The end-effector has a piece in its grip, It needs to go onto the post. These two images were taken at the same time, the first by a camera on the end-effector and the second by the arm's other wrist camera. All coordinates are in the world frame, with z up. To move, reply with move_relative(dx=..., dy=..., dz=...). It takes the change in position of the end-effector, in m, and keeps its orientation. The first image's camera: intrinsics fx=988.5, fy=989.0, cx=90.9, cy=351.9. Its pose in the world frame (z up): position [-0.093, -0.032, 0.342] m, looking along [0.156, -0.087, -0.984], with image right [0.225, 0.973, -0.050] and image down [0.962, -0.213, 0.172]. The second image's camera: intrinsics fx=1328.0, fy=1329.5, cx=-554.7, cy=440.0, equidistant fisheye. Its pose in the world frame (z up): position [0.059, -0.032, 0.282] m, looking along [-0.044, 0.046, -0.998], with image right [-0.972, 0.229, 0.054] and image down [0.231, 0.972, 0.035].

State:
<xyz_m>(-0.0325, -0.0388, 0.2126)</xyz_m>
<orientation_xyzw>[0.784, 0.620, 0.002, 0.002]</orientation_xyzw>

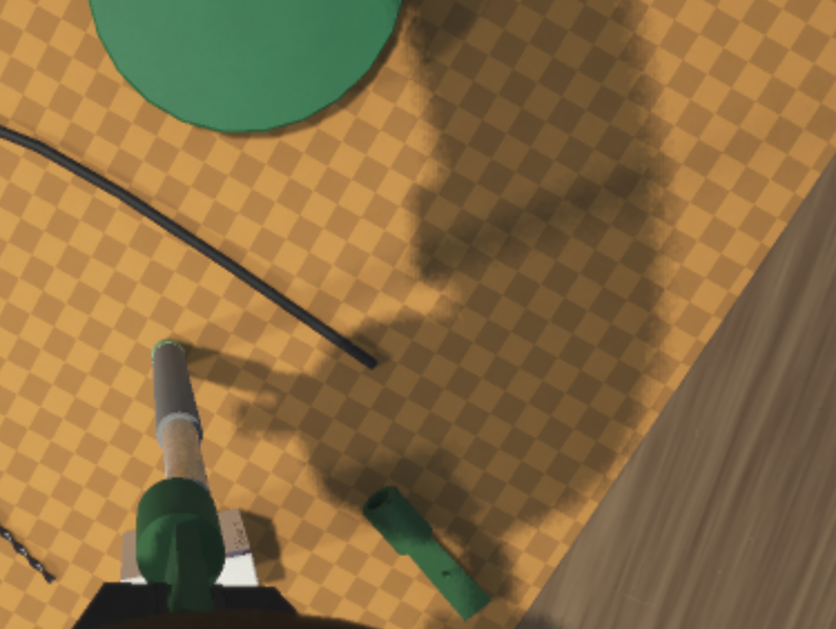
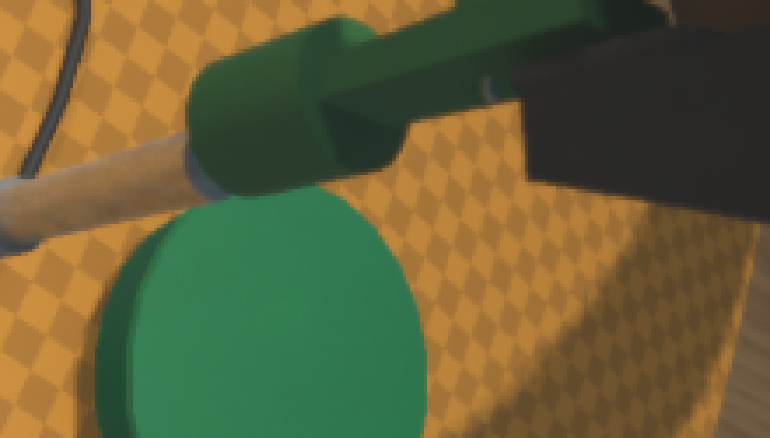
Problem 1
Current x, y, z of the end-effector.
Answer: (-0.0325, -0.0388, 0.2126)
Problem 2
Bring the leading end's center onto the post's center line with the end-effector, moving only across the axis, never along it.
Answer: move_relative(dx=-0.0004, dy=0.0027, dz=0.0000)
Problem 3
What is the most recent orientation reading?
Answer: [0.784, 0.620, 0.002, 0.002]
